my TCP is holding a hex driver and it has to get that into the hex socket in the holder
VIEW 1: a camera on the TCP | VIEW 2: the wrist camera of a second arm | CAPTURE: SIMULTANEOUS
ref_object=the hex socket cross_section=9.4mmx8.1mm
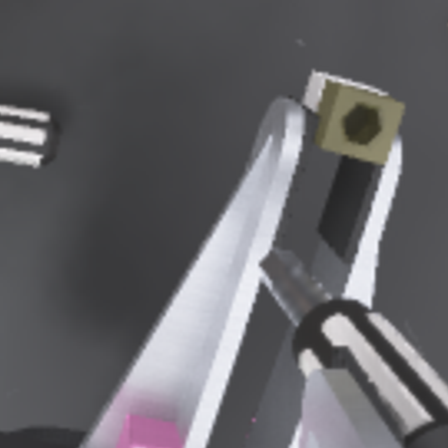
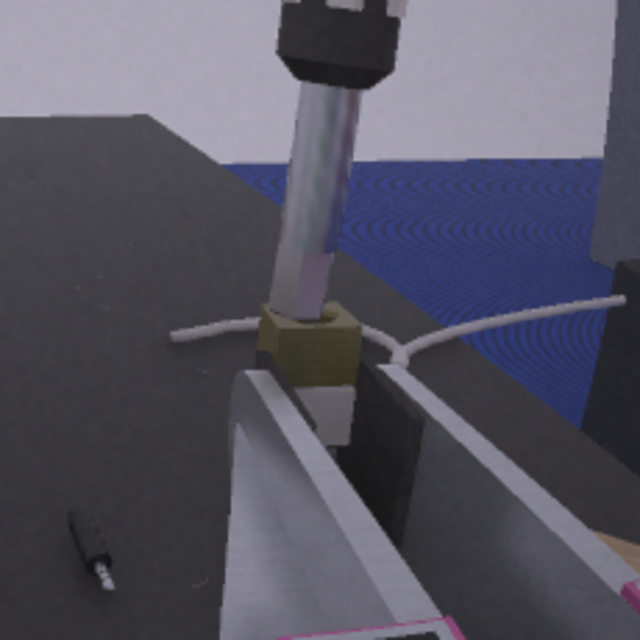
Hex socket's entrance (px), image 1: [363, 126]
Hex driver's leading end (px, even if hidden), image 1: [276, 265]
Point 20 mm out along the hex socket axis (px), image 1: [394, 146]
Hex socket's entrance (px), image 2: [310, 314]
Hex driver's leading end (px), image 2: [295, 312]
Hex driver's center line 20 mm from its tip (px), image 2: [319, 173]
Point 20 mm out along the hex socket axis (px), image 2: [318, 205]
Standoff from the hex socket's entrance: 11.0 mm
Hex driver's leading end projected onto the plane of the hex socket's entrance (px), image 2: [288, 384]
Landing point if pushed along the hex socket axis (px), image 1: [265, 248]
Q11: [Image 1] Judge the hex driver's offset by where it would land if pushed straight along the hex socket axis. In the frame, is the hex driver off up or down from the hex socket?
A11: down
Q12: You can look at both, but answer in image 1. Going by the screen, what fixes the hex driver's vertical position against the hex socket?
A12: Bring it higher
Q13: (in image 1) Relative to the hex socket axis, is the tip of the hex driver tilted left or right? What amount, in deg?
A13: 5 degrees left
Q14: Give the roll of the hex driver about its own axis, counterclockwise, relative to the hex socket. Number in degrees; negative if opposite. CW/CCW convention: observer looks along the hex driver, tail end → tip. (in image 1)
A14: 5
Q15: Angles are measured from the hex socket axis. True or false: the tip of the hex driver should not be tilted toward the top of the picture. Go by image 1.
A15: True
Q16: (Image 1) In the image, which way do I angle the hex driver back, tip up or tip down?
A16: Tip down
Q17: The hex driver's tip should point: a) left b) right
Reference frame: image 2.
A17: b
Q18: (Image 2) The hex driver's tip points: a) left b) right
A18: a
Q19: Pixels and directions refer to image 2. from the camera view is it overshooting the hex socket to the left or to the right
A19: to the left
